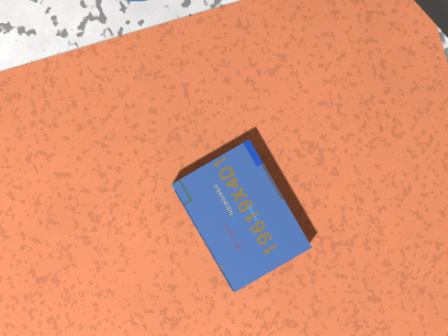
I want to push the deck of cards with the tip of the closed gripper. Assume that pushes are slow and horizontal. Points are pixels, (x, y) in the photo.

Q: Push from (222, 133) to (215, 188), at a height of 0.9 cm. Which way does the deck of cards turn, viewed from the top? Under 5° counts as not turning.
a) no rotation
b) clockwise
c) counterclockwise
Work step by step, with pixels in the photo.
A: In the photo, it goes mostly down.
The center of mass is at (240, 215).
The push's line passes left of the center of mass.
Pushing down, left of the center of mass, turns it counterclockwise.
Answer: c
